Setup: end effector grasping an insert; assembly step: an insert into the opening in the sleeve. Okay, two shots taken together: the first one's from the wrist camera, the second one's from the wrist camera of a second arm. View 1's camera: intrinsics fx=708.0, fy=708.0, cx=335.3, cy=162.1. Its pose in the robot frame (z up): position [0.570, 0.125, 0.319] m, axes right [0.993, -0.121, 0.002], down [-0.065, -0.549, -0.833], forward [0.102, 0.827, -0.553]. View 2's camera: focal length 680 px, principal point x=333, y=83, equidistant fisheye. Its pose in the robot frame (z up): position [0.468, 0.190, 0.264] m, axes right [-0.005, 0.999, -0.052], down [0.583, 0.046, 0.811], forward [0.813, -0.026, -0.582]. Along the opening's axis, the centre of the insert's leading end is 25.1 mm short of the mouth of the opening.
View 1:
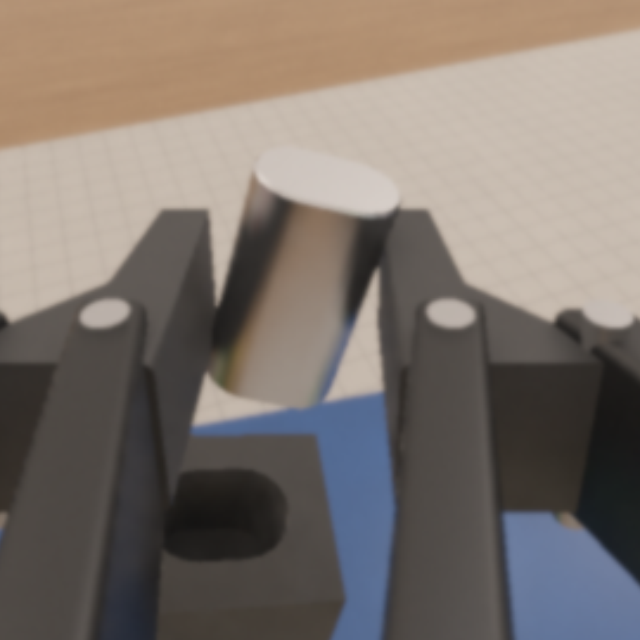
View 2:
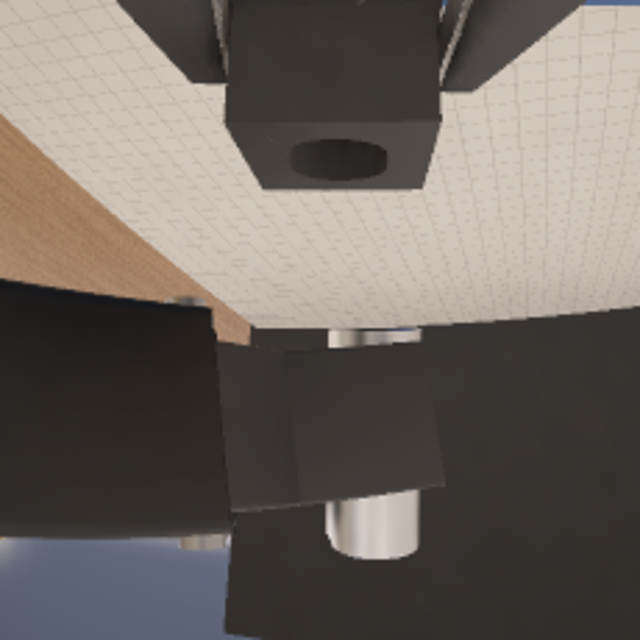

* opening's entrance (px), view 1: x=221, y=512
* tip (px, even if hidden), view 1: x=268, y=371
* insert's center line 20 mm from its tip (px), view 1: x=302, y=264
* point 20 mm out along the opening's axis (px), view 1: x=238, y=425
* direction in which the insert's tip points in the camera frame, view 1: [-0.27, 0.84, 0.47]
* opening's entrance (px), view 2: x=337, y=161
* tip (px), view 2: x=373, y=327
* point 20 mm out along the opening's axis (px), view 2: x=336, y=292
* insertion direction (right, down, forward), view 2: [0.01, -0.92, 0.40]
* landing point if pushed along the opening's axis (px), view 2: x=373, y=168
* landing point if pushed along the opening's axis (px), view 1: x=244, y=480
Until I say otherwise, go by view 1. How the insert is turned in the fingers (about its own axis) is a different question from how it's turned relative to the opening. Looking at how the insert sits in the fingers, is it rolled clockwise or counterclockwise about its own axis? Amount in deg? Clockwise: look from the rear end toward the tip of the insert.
1 deg clockwise
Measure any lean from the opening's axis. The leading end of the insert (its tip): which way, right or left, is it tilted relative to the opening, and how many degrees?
Left, 4°
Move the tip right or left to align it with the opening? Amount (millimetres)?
3 mm left
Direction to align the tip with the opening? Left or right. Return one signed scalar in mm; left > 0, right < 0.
3
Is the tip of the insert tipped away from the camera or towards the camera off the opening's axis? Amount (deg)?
1 deg towards
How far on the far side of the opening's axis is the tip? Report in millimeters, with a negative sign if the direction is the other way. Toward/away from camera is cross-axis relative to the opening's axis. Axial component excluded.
6
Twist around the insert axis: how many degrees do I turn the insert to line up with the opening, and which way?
11°, counterclockwise
